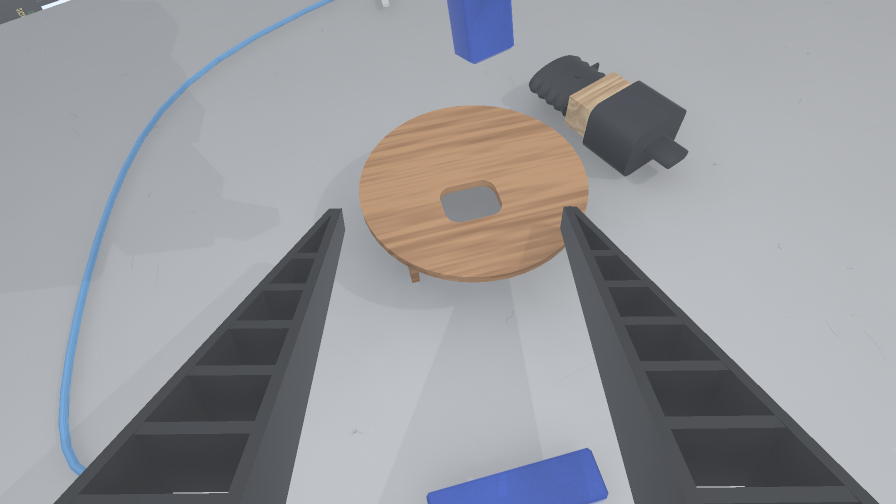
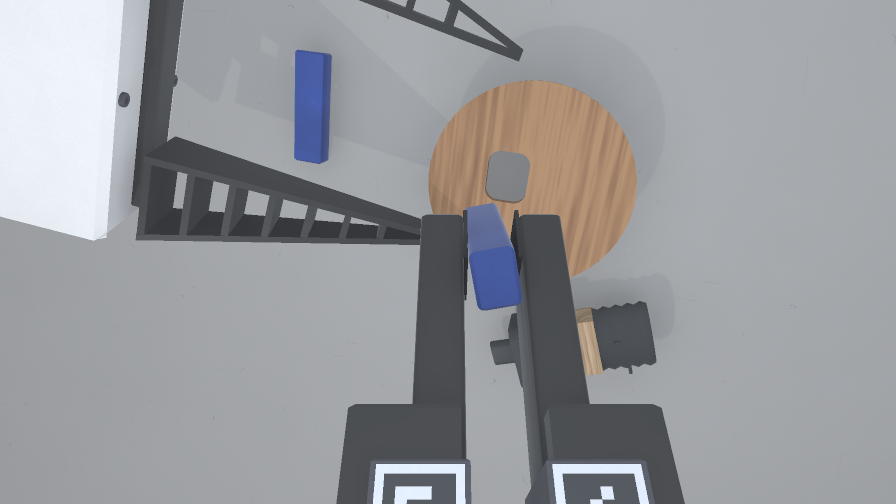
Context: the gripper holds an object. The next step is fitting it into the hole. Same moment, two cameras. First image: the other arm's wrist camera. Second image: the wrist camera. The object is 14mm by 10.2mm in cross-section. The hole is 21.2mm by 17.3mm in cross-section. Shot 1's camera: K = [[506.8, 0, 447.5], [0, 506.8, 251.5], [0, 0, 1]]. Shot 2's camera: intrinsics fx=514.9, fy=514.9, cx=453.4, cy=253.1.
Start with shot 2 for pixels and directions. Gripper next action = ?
Swing the object's tail end 12° left and 3° down in the image, pivoting on its tip. Twist it 17° clockwise, as seen from its tail end. Move the object 3.5 mm up in the image. Then slide it straight in.

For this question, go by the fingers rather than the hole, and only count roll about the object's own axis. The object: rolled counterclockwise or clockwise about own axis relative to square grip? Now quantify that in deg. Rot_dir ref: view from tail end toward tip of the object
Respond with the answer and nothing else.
10° counterclockwise
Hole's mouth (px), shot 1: [470, 200]
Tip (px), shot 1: [484, 51]
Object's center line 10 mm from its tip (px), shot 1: [480, 13]
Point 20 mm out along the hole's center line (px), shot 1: [470, 161]
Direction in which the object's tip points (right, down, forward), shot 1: [0.15, 0.69, 0.70]
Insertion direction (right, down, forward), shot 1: [0.03, 0.57, 0.82]
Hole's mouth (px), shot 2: [507, 177]
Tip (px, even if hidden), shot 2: [483, 226]
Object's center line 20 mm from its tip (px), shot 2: [487, 244]
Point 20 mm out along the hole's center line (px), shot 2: [501, 187]
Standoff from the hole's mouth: 60.4 mm
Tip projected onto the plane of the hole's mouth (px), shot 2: [505, 185]
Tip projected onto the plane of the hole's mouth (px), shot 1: [480, 198]
